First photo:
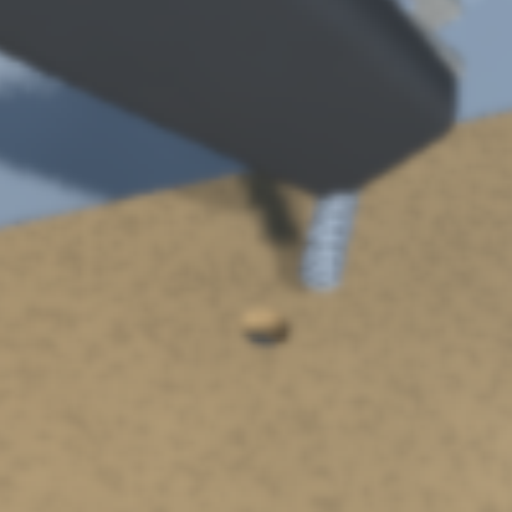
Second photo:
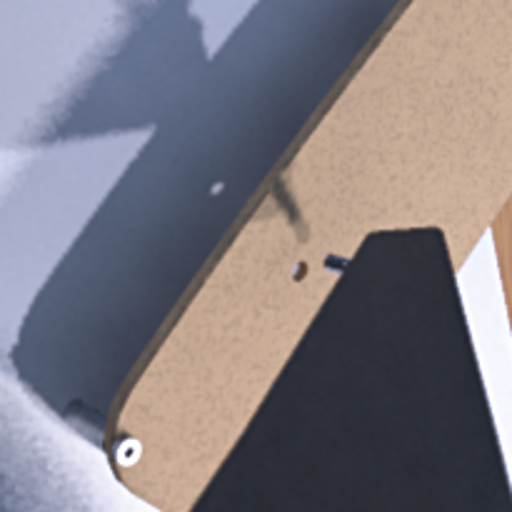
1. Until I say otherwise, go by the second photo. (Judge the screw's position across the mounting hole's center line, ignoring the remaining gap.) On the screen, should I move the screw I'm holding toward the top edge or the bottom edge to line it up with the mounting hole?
bottom
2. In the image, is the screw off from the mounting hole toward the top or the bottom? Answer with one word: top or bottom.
top
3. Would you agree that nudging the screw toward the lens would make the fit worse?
No
